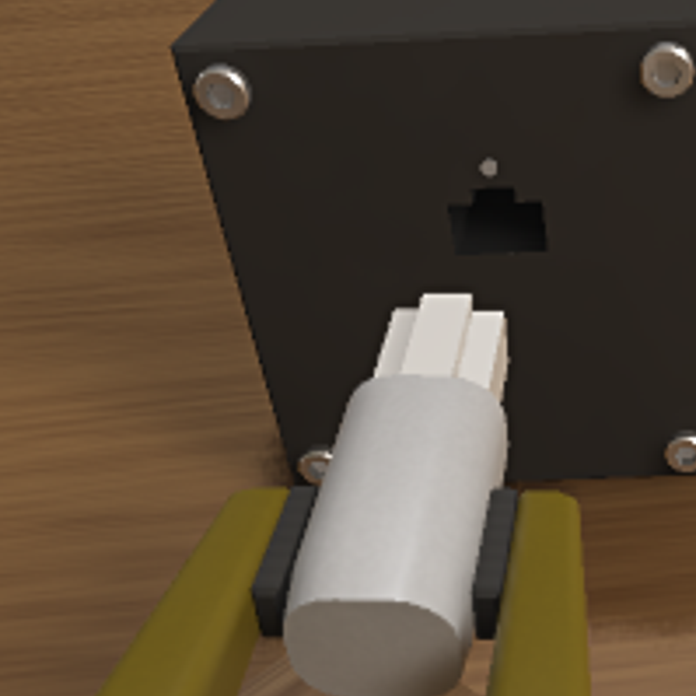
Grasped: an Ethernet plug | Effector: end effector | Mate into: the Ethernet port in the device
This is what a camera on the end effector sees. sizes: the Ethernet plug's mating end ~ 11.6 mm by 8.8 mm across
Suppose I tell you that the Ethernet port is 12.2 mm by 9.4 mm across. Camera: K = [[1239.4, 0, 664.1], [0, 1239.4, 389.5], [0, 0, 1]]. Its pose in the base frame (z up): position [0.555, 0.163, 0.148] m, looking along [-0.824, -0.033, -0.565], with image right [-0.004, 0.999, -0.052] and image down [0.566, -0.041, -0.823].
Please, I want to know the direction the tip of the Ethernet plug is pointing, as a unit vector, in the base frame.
[-1.00, 0.02, 0.09]
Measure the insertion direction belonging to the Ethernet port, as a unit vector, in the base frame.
[-1.00, 0.00, 0.00]
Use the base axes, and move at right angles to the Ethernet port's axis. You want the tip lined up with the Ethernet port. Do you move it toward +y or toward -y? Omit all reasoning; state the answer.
+y
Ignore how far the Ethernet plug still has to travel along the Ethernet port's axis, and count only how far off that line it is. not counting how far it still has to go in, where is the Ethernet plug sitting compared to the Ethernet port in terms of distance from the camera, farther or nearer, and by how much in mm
nearer, 2 mm
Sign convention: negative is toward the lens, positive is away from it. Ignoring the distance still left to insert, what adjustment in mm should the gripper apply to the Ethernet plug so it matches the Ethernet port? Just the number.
2
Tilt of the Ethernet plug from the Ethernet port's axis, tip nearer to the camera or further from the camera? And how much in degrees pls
Nearer, 5 degrees
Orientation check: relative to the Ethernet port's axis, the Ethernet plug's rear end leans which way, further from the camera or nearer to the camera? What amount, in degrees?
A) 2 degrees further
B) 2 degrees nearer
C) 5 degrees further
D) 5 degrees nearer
C
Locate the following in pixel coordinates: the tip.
(452, 334)
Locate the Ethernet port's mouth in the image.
(498, 228)
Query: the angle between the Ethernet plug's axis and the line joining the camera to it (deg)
38 degrees
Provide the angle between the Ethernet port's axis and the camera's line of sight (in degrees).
28 degrees
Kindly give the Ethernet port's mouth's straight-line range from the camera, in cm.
16.3 cm
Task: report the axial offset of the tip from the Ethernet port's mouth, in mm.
30 mm
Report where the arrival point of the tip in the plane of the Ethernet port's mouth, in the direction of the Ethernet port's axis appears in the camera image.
(487, 208)
